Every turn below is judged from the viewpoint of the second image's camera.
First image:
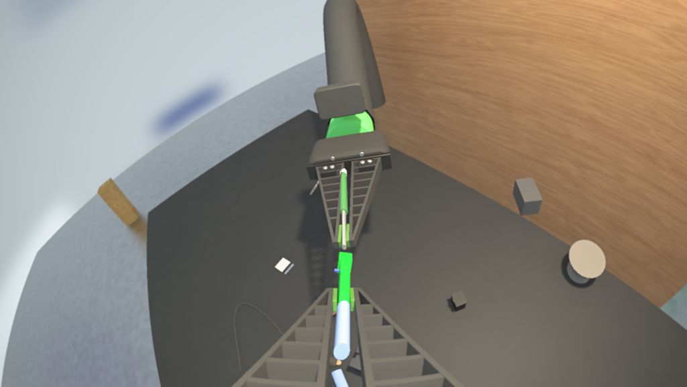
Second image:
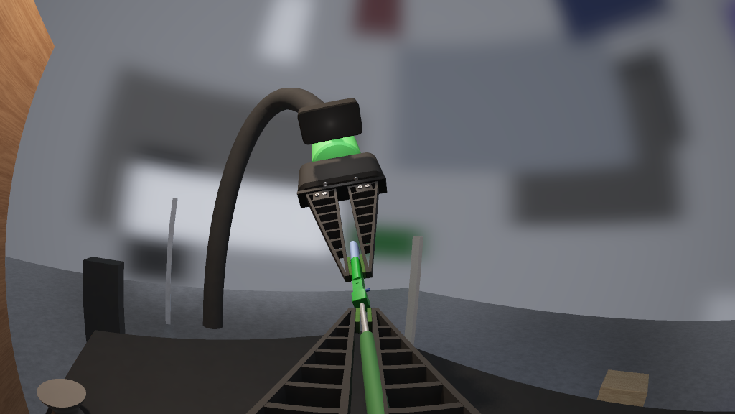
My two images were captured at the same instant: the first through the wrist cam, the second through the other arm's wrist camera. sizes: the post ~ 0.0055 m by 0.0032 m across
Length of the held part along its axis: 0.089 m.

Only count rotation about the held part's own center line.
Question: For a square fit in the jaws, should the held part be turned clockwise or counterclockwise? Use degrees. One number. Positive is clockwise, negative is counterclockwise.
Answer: 8
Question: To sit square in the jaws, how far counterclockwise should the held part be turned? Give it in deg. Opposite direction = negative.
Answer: -8
